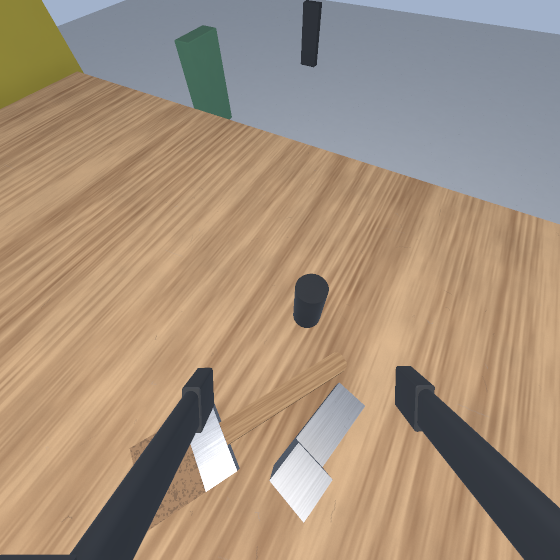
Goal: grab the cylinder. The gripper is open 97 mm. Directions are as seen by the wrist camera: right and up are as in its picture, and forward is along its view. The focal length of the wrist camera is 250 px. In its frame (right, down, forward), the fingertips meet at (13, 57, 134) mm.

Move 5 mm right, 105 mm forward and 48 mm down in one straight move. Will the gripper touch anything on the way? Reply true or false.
true

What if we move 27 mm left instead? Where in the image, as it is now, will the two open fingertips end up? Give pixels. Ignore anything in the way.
(163, 387) and (344, 385)

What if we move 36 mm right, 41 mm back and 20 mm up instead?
(280, 380) and (544, 378)
